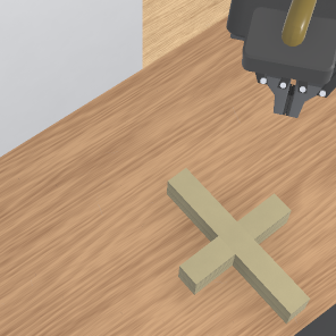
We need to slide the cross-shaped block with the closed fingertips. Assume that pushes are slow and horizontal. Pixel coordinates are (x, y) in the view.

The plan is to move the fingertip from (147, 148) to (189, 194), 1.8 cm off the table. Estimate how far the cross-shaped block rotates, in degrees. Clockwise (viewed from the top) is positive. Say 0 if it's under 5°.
0
